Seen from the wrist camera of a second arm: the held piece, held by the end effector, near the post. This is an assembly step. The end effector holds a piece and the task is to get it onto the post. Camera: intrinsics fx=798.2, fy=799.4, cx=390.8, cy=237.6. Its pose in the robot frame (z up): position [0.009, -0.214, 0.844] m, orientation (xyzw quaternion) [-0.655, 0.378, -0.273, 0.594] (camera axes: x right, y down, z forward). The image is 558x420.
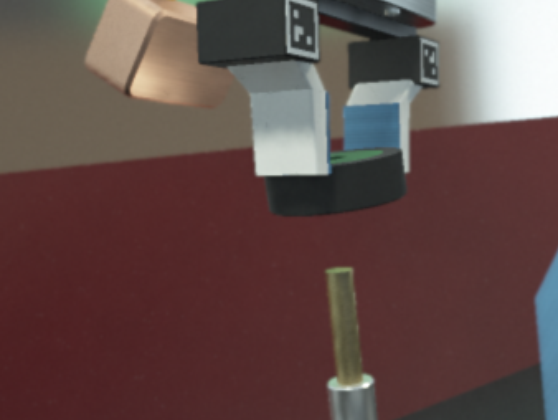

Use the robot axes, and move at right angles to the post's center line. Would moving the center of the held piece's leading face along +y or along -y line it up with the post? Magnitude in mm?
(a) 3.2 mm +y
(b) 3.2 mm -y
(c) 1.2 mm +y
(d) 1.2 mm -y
a

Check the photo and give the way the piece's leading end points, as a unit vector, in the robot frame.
[0.07, 0.01, -1.00]

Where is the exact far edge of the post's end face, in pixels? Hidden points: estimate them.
(338, 267)

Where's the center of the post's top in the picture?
(338, 270)

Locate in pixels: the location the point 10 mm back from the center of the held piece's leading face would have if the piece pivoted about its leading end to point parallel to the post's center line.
(335, 171)

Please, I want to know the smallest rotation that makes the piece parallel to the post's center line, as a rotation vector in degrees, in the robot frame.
[-1, 4, 0]

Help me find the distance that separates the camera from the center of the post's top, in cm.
26.8 cm

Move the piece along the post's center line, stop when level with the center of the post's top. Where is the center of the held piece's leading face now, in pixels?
(345, 270)

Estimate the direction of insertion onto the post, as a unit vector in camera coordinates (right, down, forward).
[0.09, 0.99, 0.15]

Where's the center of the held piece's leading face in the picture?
(338, 202)

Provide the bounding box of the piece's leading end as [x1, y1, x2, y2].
[269, 188, 407, 217]

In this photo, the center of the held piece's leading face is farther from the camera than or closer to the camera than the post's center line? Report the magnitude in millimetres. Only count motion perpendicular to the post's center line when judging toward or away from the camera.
Hard to tell from this view: probably between 13.0 mm closer and 0.0 mm. I'd look again from closer, or from another side.

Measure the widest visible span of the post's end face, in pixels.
27

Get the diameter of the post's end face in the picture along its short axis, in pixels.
5

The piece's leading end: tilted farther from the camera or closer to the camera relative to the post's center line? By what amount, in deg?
3.5° farther

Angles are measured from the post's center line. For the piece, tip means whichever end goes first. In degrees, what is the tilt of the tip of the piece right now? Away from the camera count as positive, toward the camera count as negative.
+3.5°

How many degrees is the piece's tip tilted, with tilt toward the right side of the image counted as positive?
2.1°

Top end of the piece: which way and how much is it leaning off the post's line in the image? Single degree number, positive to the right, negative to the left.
-2.1°
